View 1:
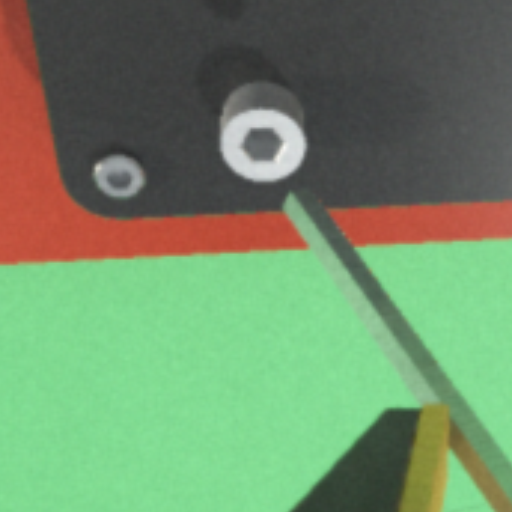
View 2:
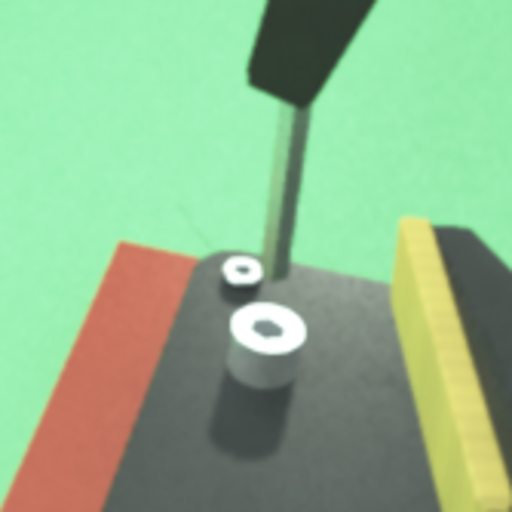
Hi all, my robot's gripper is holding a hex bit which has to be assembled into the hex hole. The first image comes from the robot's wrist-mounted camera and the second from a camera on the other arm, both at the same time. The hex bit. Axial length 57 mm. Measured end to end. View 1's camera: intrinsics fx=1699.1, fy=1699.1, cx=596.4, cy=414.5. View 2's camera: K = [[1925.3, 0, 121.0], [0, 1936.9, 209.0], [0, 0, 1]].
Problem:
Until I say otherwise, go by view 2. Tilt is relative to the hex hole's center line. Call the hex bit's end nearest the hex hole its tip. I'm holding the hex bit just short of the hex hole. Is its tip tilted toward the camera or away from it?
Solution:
Away from the camera.
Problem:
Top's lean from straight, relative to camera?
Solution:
19° toward the camera.
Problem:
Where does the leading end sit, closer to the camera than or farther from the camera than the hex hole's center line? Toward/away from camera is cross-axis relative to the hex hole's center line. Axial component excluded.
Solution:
Closer
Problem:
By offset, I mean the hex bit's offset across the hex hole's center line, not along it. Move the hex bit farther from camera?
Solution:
Yes
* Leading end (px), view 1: [300, 202]
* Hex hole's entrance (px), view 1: [263, 145]
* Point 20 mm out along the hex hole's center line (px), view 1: [262, 275]
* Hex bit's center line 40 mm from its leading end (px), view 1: [502, 485]
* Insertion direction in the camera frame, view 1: [-0.15, -0.63, 0.76]
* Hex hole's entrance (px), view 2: [268, 328]
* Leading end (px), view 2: [274, 270]
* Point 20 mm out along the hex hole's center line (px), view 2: [295, 165]
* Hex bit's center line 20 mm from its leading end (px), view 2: [291, 144]
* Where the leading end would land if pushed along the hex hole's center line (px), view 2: [262, 346]
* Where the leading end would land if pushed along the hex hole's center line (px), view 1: [298, 144]
